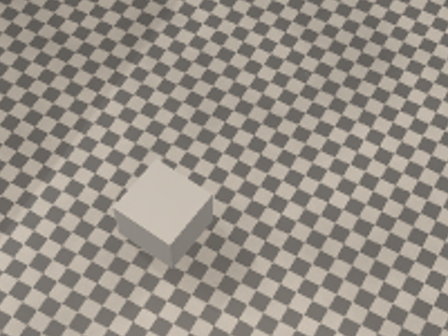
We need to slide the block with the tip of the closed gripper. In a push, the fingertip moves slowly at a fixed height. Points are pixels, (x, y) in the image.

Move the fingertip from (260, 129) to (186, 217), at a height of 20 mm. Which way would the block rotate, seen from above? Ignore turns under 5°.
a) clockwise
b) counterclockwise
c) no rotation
a
